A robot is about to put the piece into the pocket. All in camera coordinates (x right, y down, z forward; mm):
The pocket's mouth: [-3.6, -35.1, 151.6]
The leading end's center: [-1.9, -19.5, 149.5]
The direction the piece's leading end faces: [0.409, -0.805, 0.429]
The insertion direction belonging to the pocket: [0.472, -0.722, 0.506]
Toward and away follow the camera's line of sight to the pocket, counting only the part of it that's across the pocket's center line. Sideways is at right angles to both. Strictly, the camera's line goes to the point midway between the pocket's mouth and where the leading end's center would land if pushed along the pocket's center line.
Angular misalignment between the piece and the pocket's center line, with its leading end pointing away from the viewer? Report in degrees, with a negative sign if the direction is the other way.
-4

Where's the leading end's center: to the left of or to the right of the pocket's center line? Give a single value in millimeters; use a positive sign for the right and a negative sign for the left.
10

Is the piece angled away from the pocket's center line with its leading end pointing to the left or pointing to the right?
Left

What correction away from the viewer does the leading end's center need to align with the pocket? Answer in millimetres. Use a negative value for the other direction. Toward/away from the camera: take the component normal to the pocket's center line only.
-3
